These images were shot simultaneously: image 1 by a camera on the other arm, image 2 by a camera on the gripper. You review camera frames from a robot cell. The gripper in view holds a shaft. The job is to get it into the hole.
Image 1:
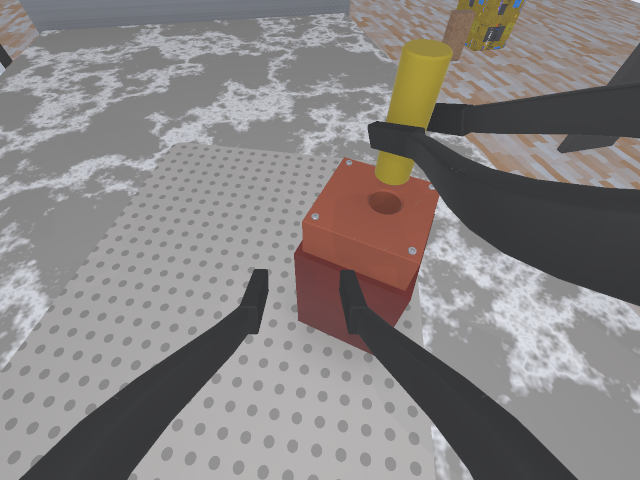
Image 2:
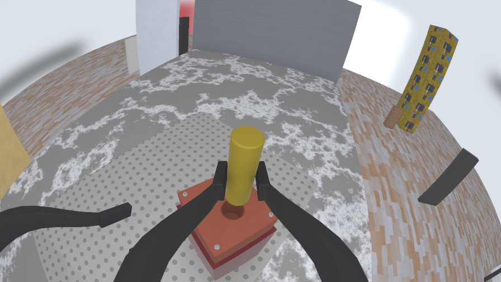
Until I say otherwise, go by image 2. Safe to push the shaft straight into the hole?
Not yet. Shift the shaft 1.6 mm left and 3.0 mm closer to the camera. Then slide it straight in.
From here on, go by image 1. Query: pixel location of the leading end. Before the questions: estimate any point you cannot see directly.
(391, 174)
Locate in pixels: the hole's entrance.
(385, 201)
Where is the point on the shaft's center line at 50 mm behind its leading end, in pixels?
(419, 79)
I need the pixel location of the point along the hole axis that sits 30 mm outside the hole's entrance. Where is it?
(397, 158)
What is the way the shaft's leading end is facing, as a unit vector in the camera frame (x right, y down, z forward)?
[-0.01, 0.61, 0.79]
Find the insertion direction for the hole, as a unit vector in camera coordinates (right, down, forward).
[-0.01, 0.62, 0.78]
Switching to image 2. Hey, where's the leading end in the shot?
(237, 195)
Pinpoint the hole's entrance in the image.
(232, 208)
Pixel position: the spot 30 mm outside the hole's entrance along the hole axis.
(236, 189)
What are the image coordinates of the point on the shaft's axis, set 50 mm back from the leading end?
(245, 150)
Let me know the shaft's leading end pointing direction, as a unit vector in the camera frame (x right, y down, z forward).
[-0.13, 0.74, 0.66]
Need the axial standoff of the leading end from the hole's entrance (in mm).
16.9 mm
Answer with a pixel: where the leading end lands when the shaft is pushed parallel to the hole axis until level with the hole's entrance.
(235, 206)
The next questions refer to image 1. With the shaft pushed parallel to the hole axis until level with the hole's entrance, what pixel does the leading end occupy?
(385, 197)
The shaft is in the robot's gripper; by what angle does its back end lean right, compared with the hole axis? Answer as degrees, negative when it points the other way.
0
